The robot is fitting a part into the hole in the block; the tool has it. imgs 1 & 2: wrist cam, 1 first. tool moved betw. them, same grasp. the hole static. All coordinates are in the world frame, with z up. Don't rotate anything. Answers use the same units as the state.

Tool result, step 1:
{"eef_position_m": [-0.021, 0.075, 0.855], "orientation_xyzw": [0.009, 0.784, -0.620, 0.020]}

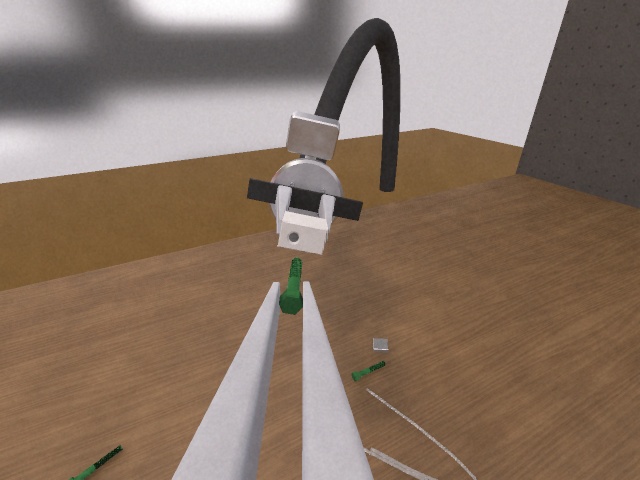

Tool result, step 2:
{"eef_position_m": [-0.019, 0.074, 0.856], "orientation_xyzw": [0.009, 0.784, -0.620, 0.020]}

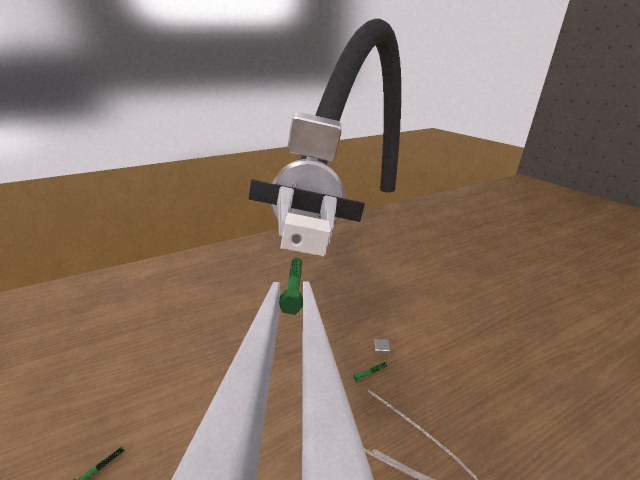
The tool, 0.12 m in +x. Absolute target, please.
[0.101, 0.074, 0.856]

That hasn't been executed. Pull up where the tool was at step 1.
[-0.021, 0.075, 0.855]

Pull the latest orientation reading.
[0.009, 0.784, -0.620, 0.020]

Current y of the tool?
0.074 m
